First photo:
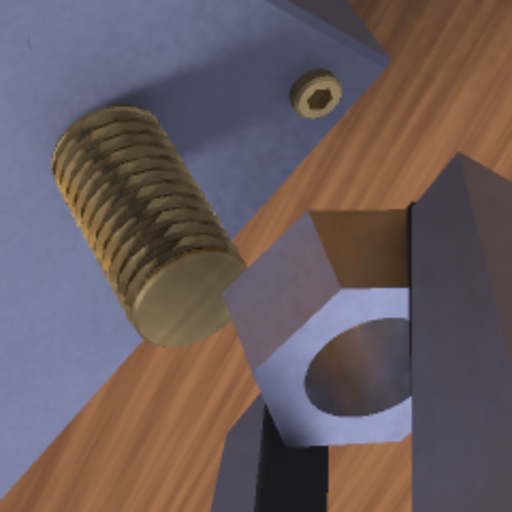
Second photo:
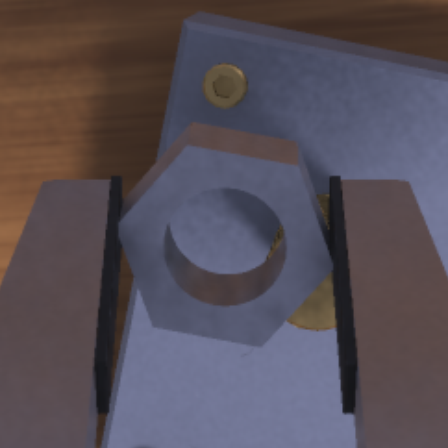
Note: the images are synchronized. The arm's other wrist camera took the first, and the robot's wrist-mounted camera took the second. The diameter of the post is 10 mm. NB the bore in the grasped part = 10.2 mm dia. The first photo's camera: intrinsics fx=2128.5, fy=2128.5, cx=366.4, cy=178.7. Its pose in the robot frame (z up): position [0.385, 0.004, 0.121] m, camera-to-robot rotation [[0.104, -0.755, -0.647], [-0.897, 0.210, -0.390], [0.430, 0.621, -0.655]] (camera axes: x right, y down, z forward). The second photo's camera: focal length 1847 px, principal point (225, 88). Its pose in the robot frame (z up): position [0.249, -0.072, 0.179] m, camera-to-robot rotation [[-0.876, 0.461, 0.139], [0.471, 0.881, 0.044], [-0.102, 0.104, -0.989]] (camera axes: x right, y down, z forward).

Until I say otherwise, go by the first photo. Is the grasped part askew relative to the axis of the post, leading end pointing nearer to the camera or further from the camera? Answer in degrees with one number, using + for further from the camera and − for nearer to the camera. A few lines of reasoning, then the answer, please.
Leading end at (337, 287)
10 mm back along its center line: (378, 383)
If it were straight, that would be at (396, 378)
The difference has a component of 3.8 px nearer to the camera
At about 8.28 px/mm, that's 3.8 / 8.28 = 0.5 mm
Its rear end leans asin(0.5 / 10) = 3° that way, so its leading end points further from the camera
So: 3
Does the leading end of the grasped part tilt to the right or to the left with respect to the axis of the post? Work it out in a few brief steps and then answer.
Leading end at (337, 287)
10 mm back along its center line: (378, 383)
If it were straight, that would be at (396, 378)
The difference has a component of 17.7 px to the left
At about 13.97 px/mm, that's 17.7 / 13.97 = 1.3 mm
Its rear end leans asin(1.3 / 10) = 7° that way, so its leading end points to the right
So: right
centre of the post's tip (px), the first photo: (193, 302)
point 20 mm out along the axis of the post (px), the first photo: (301, 491)
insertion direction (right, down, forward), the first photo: [-0.43, -0.62, 0.66]
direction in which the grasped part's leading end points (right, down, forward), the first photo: [-0.31, -0.65, 0.69]
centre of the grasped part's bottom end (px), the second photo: (227, 218)
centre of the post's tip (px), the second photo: (316, 279)
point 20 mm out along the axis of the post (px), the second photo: (303, 330)
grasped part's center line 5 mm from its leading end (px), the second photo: (226, 235)
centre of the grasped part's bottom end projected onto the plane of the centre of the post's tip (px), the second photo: (233, 207)
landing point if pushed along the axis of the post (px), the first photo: (307, 240)
